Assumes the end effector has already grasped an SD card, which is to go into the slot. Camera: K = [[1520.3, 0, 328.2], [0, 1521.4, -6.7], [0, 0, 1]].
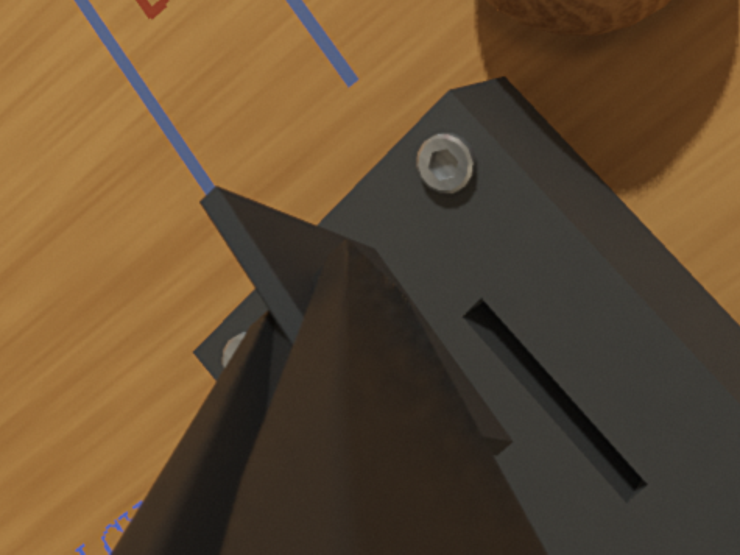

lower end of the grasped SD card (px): (434, 348)
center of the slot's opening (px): (552, 398)
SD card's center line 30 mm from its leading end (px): (289, 306)
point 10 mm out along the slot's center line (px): (526, 425)
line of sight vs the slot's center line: 22°
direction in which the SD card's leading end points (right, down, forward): [0.45, 0.31, 0.84]
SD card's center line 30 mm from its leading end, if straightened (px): (310, 436)
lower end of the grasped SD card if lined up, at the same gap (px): (515, 436)
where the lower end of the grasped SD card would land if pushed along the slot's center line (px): (476, 318)
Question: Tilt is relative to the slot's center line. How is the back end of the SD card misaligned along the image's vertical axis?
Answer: Tilted up
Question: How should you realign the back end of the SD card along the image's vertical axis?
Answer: Tilt it down
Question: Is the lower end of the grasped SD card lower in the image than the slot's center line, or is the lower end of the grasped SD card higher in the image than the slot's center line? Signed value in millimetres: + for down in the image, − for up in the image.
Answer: -8
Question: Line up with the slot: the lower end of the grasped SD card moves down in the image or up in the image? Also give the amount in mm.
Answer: down, 8 mm
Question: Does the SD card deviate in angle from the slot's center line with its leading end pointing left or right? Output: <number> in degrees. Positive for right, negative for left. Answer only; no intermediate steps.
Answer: 5
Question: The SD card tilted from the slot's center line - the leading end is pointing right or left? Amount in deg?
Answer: right, 5°
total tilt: 20°
